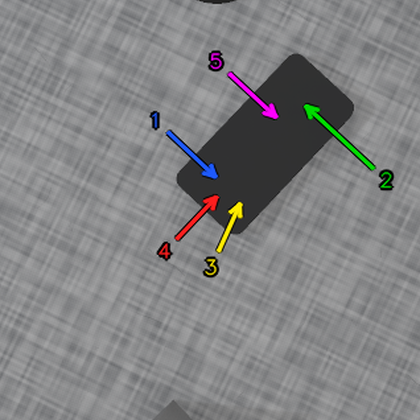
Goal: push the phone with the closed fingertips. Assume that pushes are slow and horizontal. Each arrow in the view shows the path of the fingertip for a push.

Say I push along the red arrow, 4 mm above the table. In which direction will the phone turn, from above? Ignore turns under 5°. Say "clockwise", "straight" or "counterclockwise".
straight
